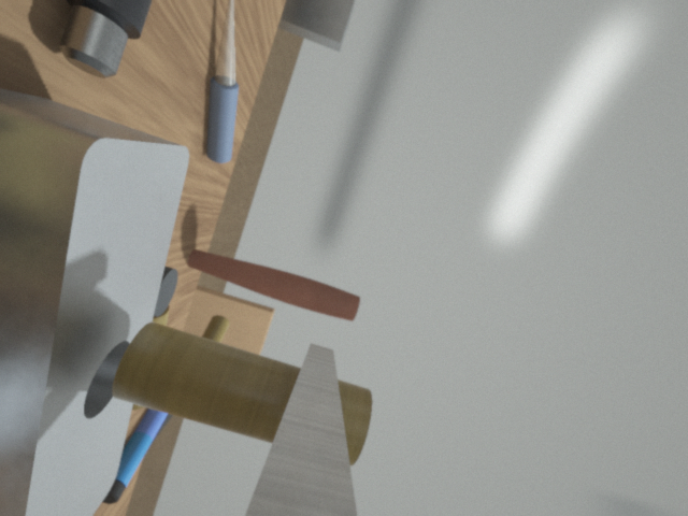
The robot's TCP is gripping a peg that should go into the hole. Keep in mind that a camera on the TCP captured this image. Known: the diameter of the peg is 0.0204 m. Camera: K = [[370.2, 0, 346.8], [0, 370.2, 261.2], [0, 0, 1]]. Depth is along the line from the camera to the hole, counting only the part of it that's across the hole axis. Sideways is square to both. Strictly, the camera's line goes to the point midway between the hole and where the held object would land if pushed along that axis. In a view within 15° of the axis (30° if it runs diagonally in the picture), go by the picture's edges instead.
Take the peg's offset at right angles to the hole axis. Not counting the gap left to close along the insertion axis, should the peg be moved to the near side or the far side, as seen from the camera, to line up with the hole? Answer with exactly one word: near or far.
far
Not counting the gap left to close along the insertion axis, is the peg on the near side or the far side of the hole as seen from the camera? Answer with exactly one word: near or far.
near
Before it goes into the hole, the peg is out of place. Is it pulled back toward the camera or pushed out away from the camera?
Pulled back
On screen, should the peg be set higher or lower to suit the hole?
lower
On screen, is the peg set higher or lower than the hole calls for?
higher
